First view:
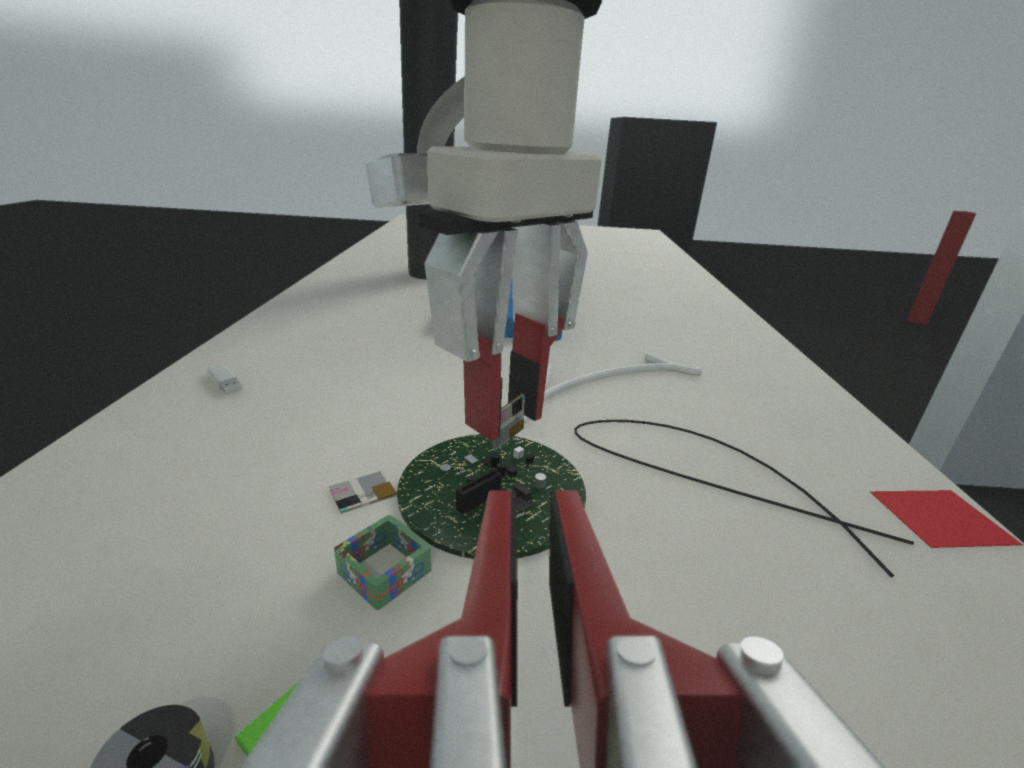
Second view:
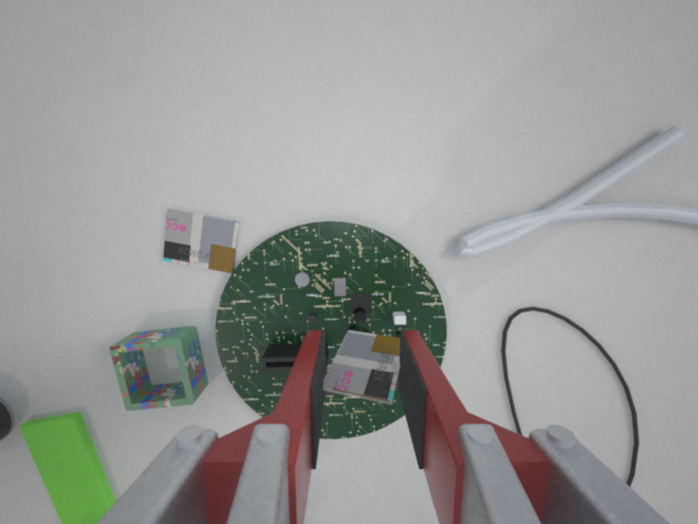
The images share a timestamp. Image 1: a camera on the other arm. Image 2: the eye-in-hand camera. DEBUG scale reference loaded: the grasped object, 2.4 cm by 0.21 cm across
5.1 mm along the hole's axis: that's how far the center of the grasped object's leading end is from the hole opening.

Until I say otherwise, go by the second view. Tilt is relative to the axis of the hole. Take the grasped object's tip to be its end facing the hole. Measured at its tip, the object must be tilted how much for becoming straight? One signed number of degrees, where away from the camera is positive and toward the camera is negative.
+15°

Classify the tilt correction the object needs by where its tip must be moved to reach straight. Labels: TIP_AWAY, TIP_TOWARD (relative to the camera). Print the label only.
TIP_AWAY

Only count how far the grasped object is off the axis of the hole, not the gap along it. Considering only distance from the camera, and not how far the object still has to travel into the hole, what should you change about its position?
Move it farther from the camera

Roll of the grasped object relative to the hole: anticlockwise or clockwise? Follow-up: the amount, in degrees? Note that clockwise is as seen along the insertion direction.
1 degree clockwise

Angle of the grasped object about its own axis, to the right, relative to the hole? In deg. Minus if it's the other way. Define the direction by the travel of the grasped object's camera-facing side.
1
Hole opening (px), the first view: (479,480)
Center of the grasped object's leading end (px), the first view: (508,438)
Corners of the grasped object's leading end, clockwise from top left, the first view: (492,449), (521,427), (523,429), (494,451)
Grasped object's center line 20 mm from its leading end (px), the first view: (507,418)
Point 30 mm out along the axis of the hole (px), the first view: (480,434)
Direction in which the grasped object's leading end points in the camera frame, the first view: [0.01, 0.67, 0.75]
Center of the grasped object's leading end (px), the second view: (376,336)
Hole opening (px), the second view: (294,364)
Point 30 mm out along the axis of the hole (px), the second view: (279,407)
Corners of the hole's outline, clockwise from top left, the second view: (265,362), (322,360), (322,366), (266,367)
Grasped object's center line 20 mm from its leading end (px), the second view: (364,369)
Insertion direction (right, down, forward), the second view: [0.00, -0.19, 0.98]
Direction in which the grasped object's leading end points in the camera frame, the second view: [0.29, -0.40, 0.87]
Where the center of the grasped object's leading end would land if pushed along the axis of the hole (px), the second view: (375,331)
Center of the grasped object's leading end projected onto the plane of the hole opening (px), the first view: (507,445)
